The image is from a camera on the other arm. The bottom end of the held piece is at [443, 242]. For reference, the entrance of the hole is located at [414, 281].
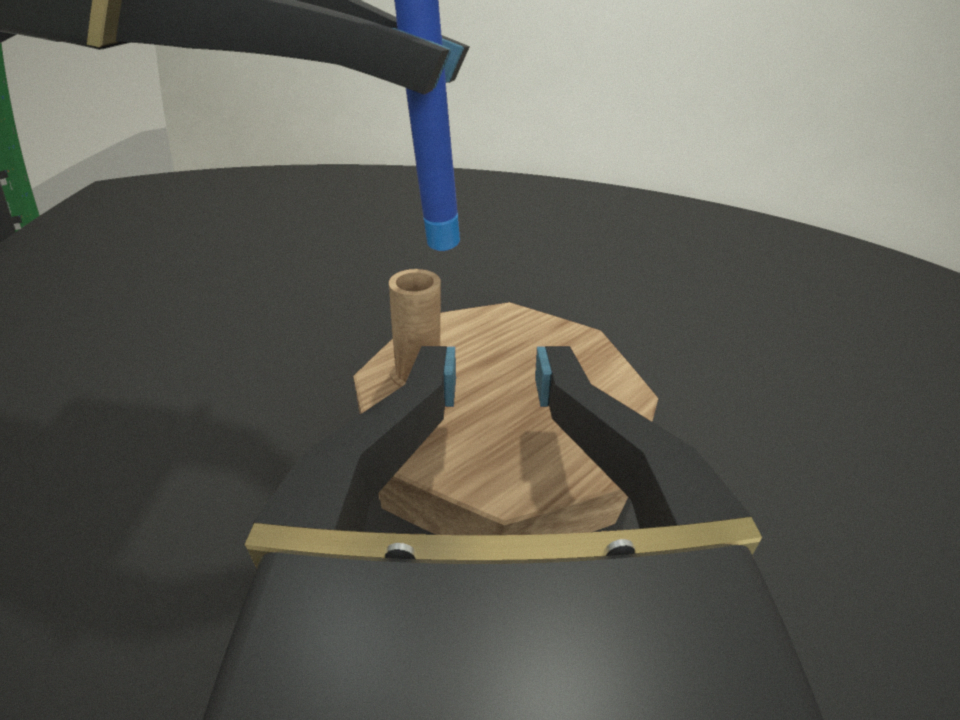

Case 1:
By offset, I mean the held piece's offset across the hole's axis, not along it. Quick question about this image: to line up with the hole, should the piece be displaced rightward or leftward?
It should be displaced leftward.

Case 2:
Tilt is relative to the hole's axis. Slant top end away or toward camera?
away

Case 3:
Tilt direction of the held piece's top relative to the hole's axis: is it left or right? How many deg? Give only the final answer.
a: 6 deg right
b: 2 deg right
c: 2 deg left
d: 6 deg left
d

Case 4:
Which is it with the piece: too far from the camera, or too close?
Too far from the camera, 12 mm.

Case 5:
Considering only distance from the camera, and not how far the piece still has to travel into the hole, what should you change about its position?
Move it closer to the camera

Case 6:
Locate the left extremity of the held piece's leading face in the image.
[430, 244]

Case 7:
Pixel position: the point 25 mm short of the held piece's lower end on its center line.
[435, 175]

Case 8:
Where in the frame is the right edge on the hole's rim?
[433, 281]

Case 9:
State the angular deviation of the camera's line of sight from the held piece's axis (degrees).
53

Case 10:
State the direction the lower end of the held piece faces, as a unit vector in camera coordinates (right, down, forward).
[0.05, 0.62, 0.78]

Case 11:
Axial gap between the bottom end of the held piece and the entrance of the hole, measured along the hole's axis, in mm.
8 mm

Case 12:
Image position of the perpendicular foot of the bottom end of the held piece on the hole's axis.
[414, 260]

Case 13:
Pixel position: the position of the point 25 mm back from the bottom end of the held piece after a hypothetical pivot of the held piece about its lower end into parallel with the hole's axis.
[444, 168]

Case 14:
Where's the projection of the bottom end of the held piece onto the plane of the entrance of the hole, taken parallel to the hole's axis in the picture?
[443, 263]
